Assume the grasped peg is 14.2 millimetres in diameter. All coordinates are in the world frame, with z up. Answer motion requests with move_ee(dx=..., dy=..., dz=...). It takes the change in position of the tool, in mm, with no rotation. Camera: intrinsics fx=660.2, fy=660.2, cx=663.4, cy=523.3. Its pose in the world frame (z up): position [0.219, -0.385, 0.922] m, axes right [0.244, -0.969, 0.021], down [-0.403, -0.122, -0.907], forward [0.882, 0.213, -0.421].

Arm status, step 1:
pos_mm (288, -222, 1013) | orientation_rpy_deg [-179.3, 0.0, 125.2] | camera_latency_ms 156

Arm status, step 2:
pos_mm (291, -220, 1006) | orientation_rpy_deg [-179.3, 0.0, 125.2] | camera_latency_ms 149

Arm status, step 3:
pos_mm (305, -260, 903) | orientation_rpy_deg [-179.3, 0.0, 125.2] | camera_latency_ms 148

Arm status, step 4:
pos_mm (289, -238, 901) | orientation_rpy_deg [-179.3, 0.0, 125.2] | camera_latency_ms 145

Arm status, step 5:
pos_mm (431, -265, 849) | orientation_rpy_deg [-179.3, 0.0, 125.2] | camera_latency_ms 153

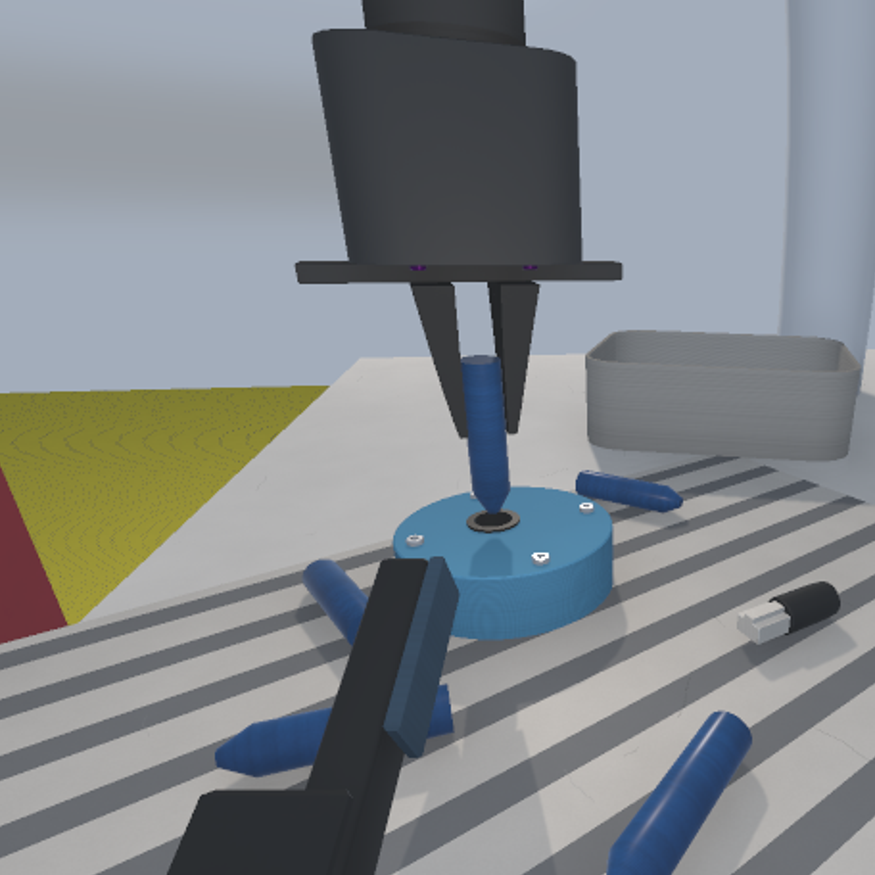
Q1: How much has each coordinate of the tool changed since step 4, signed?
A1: (142, -27, -52)
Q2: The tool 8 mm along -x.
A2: move_ee(dx=-8, dy=0, dz=0)
